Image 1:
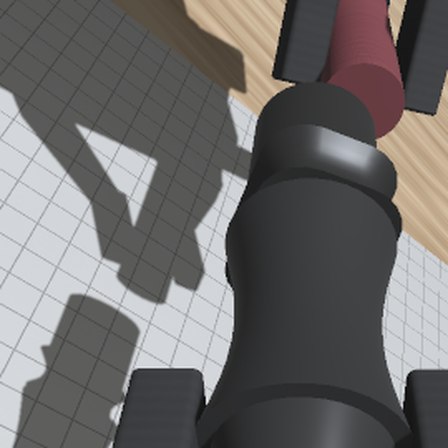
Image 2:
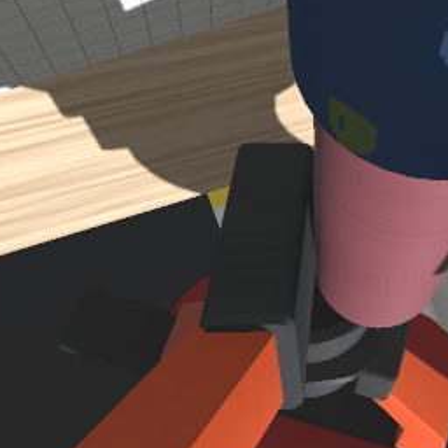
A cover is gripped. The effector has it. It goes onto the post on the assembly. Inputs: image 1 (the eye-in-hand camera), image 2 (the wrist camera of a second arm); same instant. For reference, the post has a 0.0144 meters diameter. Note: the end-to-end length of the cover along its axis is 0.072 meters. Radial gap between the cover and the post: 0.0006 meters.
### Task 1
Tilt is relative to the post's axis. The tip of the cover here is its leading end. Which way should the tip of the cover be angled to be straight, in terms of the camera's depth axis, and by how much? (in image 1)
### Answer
Away from the camera, 1.9°
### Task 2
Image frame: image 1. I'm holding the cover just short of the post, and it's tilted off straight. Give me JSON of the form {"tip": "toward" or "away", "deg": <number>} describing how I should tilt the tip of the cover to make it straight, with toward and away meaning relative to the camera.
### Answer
{"tip": "away", "deg": 1.9}
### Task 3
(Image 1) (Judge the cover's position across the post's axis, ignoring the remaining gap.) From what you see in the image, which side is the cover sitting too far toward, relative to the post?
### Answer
The left
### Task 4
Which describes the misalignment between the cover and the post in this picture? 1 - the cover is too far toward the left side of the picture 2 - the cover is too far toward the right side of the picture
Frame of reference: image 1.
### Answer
1
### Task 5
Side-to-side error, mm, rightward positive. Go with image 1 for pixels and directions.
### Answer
-8.0 mm
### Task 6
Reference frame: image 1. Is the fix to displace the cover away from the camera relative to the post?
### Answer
Yes
